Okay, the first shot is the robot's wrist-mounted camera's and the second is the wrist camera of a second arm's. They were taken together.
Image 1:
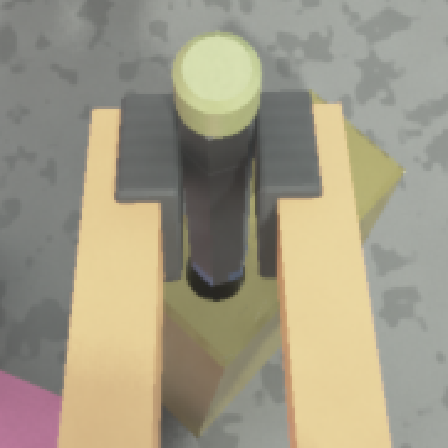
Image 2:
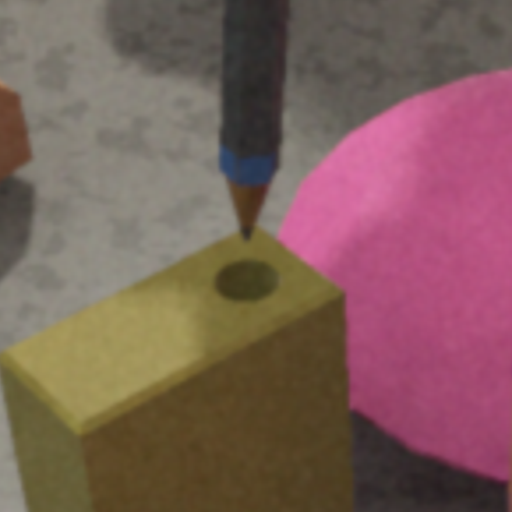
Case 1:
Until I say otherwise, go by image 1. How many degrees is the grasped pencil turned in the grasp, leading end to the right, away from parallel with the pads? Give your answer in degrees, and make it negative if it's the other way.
0

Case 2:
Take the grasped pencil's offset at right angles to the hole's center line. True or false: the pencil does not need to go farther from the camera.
False

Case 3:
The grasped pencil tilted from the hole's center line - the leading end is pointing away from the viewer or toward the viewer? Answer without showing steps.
away

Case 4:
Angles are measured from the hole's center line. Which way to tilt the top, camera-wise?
Away from the camera.

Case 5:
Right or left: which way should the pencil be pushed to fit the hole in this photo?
It should be pushed to the left.

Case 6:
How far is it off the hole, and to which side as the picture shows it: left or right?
0.9 mm to the right

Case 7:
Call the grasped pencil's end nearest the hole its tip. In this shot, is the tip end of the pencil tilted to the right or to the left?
It's tilted to the right.

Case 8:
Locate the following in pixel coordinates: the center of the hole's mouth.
(215, 271)

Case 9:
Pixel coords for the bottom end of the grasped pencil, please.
(219, 277)

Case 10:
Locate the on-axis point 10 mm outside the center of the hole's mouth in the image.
(220, 252)

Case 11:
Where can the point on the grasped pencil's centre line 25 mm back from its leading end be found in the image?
(218, 235)

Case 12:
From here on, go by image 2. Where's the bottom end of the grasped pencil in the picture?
(246, 240)

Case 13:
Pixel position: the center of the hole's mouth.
(246, 280)

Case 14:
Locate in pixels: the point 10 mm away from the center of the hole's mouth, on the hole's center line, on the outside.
(242, 227)

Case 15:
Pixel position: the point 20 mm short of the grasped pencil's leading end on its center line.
(251, 125)

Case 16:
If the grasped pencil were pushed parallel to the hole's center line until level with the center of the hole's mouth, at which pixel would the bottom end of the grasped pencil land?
(248, 269)

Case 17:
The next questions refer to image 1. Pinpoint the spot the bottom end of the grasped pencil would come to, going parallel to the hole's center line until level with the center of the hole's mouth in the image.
(216, 287)

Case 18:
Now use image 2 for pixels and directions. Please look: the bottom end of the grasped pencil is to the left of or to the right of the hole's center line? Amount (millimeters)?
right, 0.4 mm

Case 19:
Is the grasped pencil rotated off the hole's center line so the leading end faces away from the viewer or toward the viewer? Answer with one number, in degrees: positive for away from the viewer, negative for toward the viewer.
-2

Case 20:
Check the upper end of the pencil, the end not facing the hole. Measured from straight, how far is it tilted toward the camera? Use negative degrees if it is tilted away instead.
-2°

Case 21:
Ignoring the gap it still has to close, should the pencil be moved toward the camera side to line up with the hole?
Yes

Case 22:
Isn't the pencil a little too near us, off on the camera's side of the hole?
No
